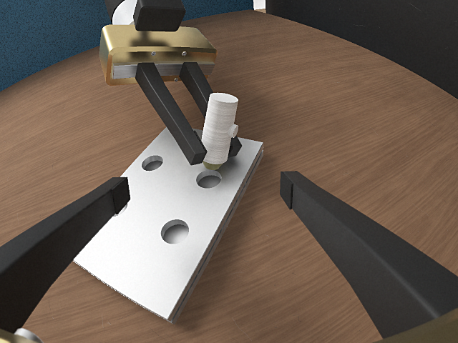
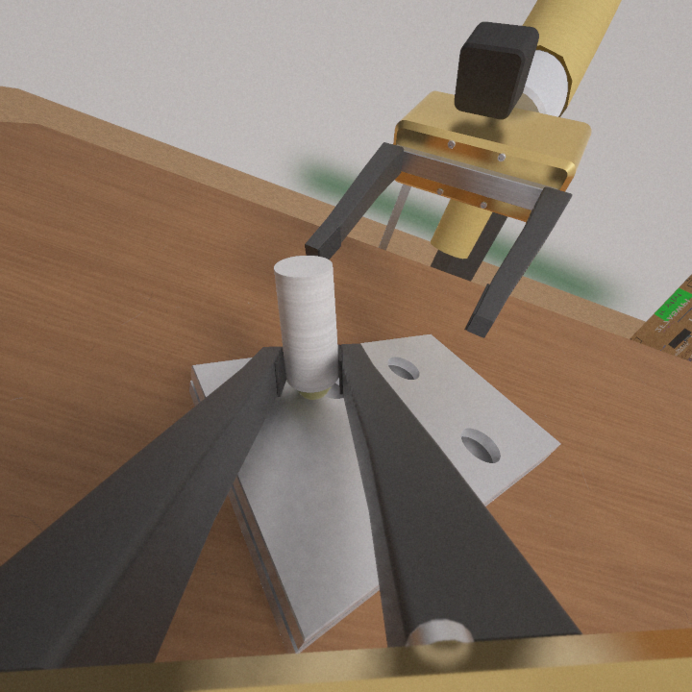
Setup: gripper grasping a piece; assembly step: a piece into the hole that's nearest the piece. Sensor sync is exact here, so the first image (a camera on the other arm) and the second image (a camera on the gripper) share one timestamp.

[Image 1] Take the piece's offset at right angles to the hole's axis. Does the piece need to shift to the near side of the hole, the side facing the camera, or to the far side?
near
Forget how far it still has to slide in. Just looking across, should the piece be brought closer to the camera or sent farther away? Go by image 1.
closer
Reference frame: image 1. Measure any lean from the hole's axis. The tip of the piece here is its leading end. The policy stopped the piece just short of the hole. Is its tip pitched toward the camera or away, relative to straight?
Its tip is pitched toward the camera.
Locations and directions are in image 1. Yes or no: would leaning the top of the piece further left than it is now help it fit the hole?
yes
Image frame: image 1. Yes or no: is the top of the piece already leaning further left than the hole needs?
no
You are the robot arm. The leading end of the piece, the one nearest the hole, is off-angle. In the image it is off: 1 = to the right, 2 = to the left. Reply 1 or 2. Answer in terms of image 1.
2
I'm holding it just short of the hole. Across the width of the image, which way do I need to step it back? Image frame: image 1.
To the left.
